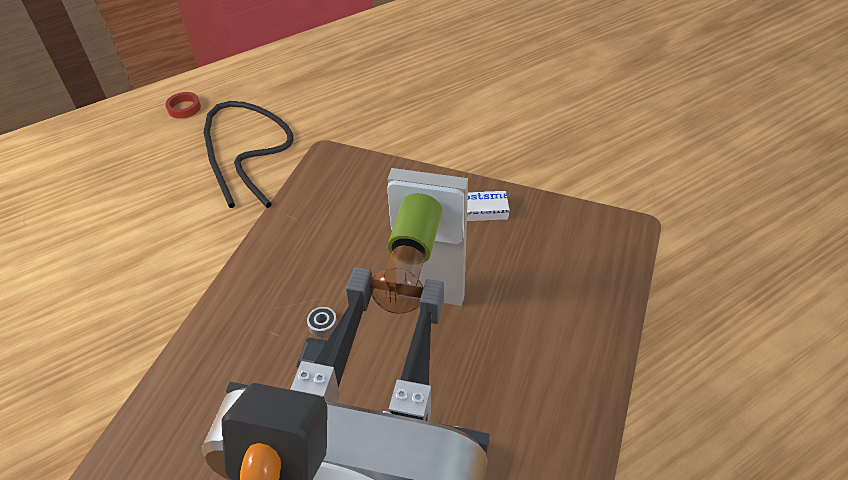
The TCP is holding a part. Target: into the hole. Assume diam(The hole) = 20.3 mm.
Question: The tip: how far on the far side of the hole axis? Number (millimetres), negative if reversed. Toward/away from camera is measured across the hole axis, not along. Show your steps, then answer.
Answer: Tip at (408, 256), hole at (408, 250)
Gap along the axis ≈ 6.8 mm
Pushed straight in, it lands at (410, 247)
Its miss has a component of 3.1 px toward the camera
Scale that way ≈ 1.04 px/mm
Offset = 3.1 / 1.04 = 3.0 mm
Answer: -3.0
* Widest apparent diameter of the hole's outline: 33 px
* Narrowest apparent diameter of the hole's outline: 21 px
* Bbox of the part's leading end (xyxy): [393, 245, 423, 266]
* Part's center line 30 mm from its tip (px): (395, 295)
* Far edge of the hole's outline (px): (405, 260)
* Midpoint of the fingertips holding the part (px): (399, 284)
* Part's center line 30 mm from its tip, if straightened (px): (395, 296)
